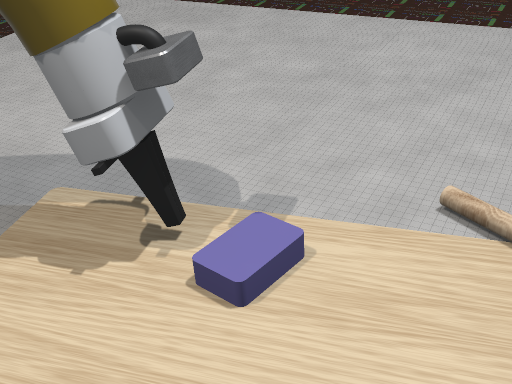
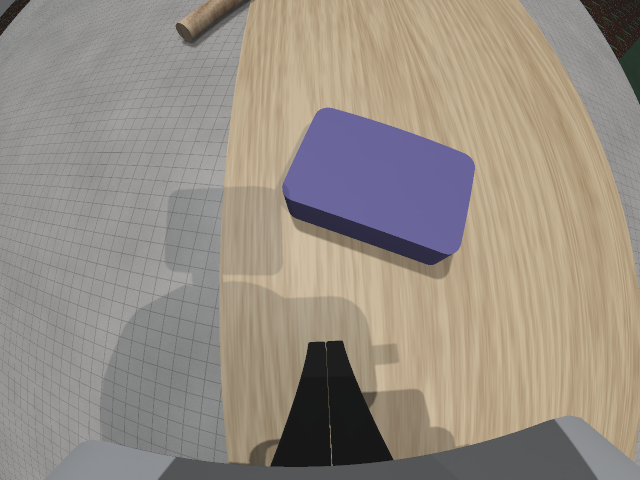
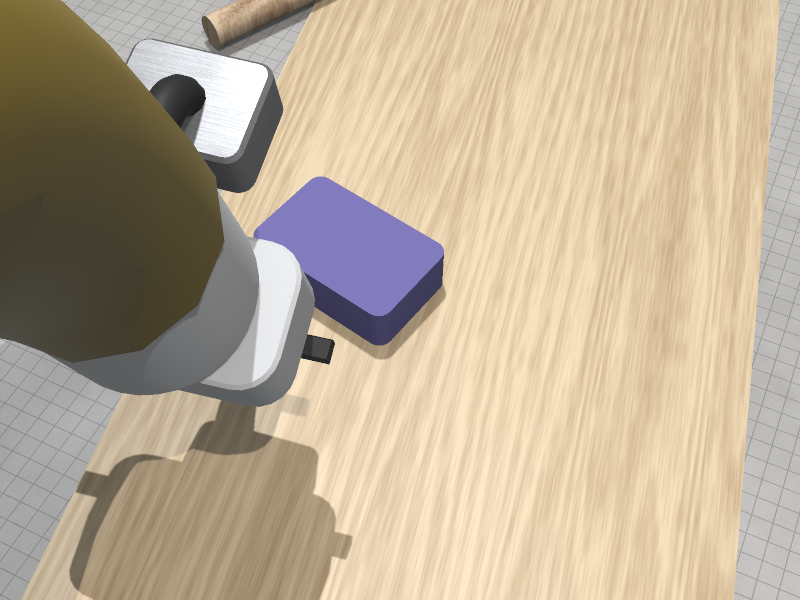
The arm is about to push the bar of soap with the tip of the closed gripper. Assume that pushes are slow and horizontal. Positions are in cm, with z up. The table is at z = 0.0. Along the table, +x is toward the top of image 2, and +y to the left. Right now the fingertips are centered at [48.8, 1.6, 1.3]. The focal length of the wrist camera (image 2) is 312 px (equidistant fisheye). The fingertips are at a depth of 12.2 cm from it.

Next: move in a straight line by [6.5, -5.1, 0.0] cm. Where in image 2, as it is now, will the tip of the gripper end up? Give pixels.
[434, 206]

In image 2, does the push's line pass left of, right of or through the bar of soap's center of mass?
Right of it

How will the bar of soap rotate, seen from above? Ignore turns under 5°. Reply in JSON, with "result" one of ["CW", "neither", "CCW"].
{"result": "CCW"}

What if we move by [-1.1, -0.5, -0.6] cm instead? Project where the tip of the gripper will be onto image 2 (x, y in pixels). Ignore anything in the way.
[338, 379]

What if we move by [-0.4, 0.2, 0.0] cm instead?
[321, 365]
